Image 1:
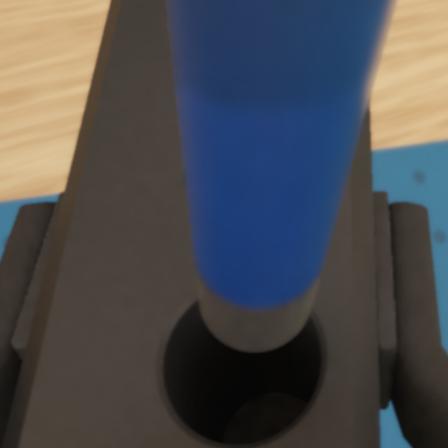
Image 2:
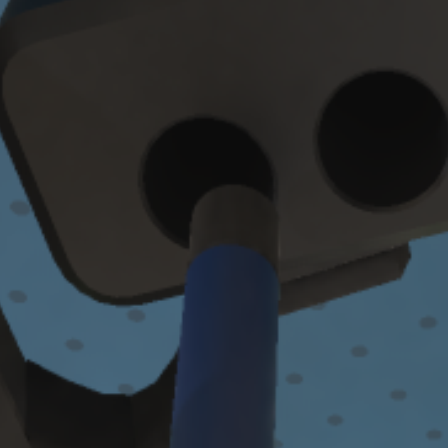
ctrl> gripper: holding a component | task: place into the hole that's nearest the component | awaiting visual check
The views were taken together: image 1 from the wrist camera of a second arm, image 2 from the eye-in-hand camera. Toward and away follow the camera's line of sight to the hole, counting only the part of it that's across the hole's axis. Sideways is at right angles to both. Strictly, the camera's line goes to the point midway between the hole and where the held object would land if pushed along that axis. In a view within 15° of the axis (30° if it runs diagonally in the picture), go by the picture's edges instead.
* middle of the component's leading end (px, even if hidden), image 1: (256, 297)
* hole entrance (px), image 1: (242, 356)
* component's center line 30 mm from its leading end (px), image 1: (271, 115)
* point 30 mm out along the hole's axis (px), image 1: (189, 206)
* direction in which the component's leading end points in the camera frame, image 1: [-0.12, 0.56, 0.82]
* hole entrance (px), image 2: (208, 187)
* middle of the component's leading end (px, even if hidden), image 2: (236, 221)
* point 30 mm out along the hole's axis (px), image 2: (190, 318)
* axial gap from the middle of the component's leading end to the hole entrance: 7 mm
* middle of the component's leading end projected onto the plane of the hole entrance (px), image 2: (239, 194)
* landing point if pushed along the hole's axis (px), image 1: (262, 323)

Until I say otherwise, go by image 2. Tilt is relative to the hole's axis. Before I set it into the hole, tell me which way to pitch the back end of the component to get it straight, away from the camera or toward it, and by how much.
Toward the camera by 7°

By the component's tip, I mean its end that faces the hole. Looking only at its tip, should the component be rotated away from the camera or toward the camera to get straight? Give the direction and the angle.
Away from the camera, 7°

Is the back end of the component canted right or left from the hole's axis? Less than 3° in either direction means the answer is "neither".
neither

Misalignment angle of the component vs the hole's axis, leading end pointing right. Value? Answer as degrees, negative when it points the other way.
-1

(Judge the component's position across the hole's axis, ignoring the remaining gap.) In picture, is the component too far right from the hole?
Yes

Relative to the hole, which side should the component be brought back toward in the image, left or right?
Left
